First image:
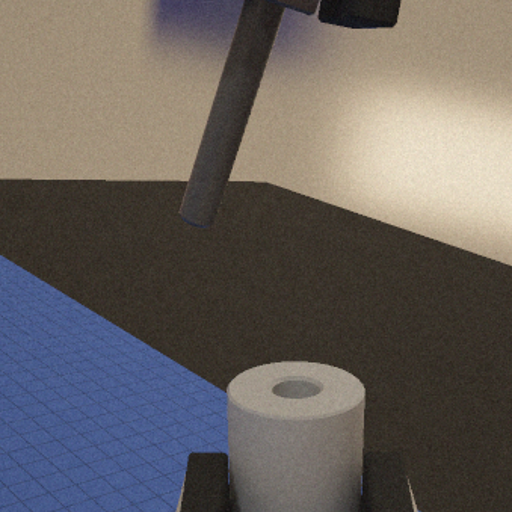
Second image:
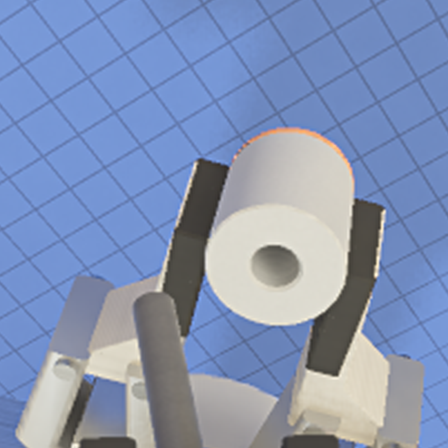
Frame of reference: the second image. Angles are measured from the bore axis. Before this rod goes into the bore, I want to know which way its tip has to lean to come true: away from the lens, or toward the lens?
Away from the lens
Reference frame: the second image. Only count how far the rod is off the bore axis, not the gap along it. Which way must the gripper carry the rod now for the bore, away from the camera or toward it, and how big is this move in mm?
Away from the camera, 5.8 mm.
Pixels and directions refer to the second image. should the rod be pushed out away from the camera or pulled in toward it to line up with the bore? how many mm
pushed out away from the camera, 5.8 mm
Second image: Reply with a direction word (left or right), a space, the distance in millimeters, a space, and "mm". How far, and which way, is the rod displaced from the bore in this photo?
left 15.5 mm
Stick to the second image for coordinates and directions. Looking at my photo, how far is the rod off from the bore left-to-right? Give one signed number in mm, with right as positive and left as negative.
-15.5 mm
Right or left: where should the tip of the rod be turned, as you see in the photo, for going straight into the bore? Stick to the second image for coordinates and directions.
right
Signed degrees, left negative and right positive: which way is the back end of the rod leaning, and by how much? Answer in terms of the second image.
+19.7°
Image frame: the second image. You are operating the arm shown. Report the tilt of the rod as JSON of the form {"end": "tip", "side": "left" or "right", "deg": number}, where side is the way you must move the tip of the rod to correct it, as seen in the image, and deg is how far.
{"end": "tip", "side": "right", "deg": 19.7}
